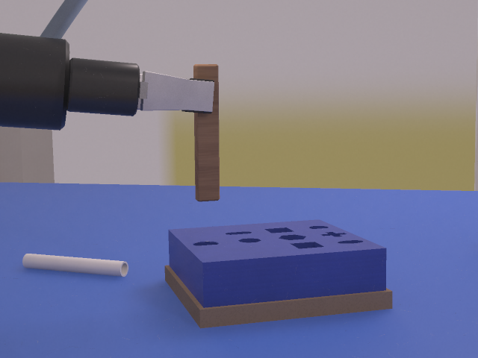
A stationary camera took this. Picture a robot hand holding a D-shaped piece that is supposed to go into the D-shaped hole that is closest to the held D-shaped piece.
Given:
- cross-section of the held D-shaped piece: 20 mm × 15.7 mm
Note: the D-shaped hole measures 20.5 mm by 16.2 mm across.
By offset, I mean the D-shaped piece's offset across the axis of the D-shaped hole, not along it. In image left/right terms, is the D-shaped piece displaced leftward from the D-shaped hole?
No
